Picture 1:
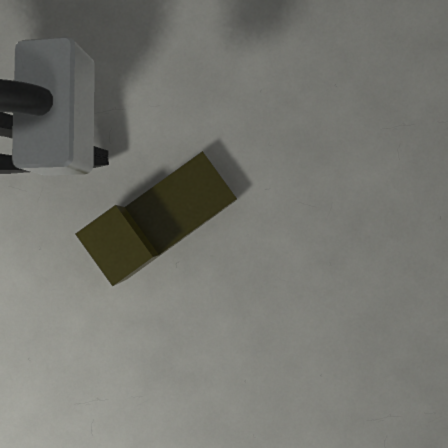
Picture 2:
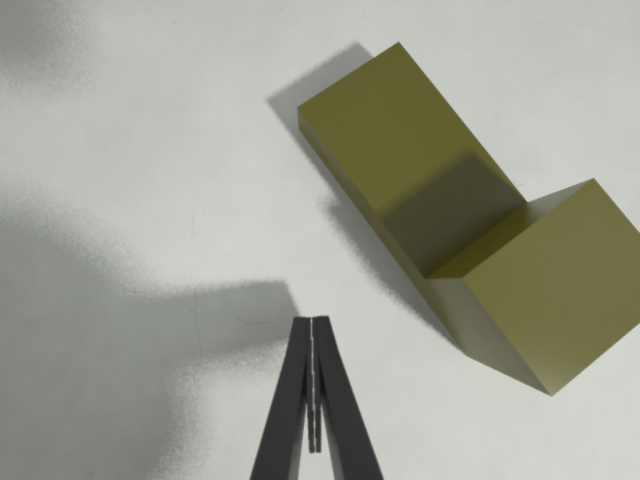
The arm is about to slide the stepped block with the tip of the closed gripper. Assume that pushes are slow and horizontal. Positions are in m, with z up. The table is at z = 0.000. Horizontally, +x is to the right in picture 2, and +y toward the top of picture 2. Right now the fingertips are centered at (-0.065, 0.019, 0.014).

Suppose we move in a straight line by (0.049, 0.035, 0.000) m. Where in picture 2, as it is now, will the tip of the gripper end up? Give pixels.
(446, 235)

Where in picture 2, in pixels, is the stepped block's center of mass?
(462, 223)

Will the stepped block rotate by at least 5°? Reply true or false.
false

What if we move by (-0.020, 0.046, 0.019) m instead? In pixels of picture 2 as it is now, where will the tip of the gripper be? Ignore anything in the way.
(246, 189)
